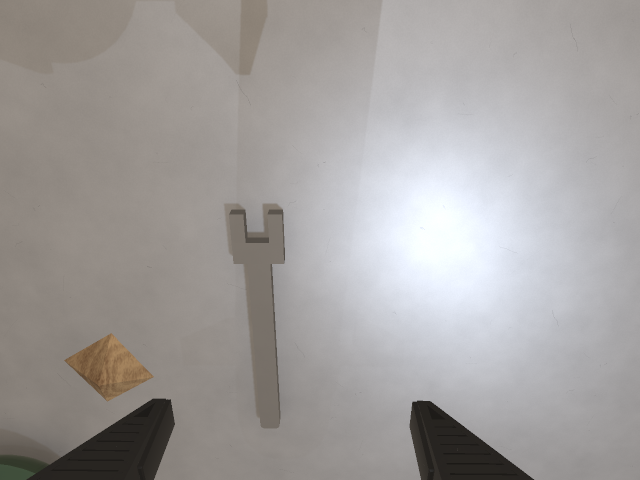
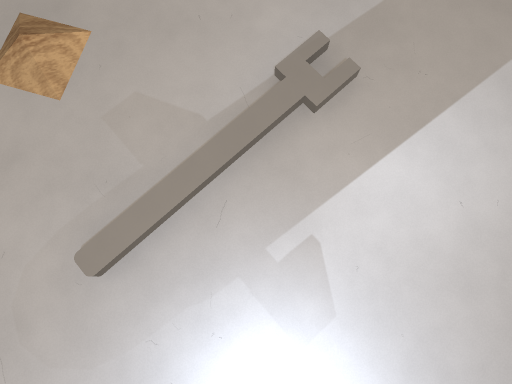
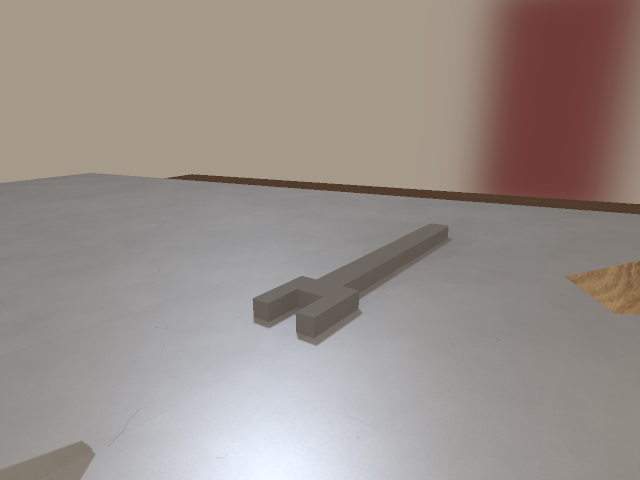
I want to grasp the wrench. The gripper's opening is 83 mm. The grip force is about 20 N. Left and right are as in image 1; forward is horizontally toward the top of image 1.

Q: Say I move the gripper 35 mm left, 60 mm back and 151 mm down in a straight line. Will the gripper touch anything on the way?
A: No.
